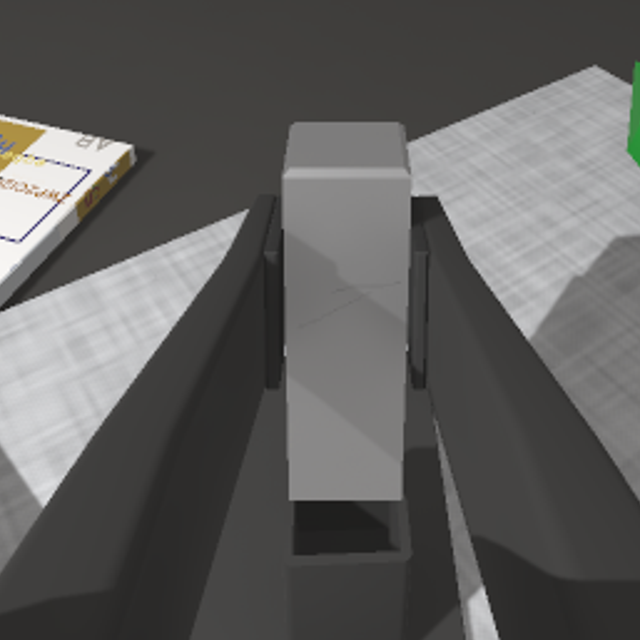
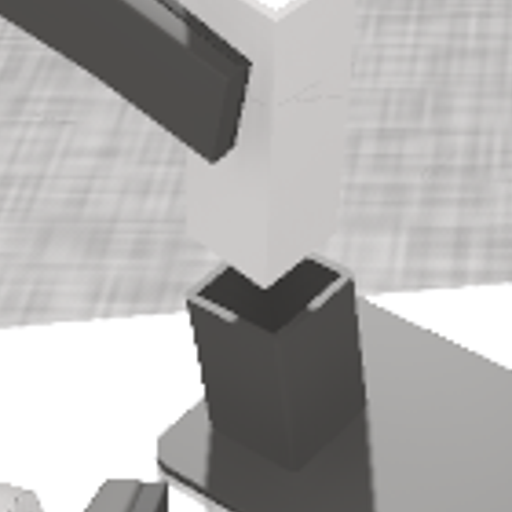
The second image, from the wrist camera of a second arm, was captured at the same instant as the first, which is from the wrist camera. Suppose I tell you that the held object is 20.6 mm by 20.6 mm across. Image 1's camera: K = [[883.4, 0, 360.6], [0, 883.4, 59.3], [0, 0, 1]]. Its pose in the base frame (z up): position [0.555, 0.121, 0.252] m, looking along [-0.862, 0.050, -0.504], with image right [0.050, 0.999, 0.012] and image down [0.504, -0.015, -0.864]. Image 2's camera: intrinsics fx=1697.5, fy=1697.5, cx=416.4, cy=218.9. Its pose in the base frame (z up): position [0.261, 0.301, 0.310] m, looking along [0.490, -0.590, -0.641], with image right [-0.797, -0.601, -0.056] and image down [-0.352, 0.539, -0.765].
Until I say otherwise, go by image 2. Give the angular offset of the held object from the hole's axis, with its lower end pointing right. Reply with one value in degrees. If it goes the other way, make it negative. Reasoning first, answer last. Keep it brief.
Lower end at (262, 236)
50 mm back along its center line: (269, 42)
If it were straight, that would be at (229, 20)
The difference has a component of 36.2 px right
At about 5.75 px/mm, that's 36.2 / 5.75 = 6.3 mm
Its tail end leans asin(6.3 / 50) = 7° that way, so its lower end points left
Answer: -7

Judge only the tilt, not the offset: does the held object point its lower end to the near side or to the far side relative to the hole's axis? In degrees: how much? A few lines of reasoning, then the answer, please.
If it were straight, the held object would be seen about 50° from end-on
It's seen about 42° from end-on
Its tail end leans 50 - 42 = 8° to the near side, so its lower end points to the far side
Answer: far side, 8°

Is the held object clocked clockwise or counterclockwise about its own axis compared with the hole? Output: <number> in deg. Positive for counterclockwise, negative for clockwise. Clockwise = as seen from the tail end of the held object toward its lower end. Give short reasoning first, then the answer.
Across its lower end, its midline runs from (227, 212) to (297, 261)
Matched to the hole, that would run from (226, 213) to (298, 260)
So it's rolled about 2° clockwise
Answer: -2

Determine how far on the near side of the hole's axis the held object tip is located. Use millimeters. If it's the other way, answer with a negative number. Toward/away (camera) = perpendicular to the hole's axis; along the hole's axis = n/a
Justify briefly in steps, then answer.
Image 2: lower end at (262, 236), hole at (269, 284)
Image 1: lower end at (345, 463), hole at (345, 502)
Let g be the gap along the axis, d the offset away from image 2's camera, and s the offset to the right in image 2
s ≈ 0.0 mm
In image 2 it looks 9.4 mm out along the axis: 0.75 g + 0.66 d = 9.4
In image 1 it looks 6.9 mm out along the axis: 0.55 g - 0.63 d + 0.55 s = 6.9
Solving: g = 12.5 mm, d = 0.0 mm
Answer: 0.0
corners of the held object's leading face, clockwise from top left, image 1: (301, 429), (390, 429), (394, 500), (295, 500)
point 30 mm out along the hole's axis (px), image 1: (345, 403)
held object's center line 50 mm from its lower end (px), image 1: (346, 238)
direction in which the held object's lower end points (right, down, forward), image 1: [-0.01, 0.94, 0.33]
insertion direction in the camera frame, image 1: [-0.01, 0.86, 0.50]
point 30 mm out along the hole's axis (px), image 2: (251, 166)
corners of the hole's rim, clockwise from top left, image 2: (195, 294), (264, 237), (342, 274), (274, 334)
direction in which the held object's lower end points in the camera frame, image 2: [-0.09, 0.68, 0.73]
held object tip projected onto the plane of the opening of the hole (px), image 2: (269, 284)
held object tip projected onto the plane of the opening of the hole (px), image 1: (345, 502)
